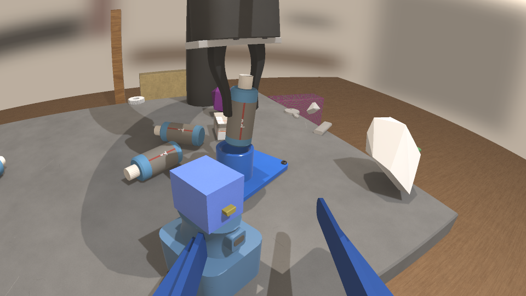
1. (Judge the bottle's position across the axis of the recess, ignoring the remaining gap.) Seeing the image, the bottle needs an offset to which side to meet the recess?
The left
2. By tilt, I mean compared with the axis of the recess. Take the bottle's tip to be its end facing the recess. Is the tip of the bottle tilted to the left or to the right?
The tip is tilted to the left.
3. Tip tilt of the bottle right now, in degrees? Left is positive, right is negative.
+4.5°
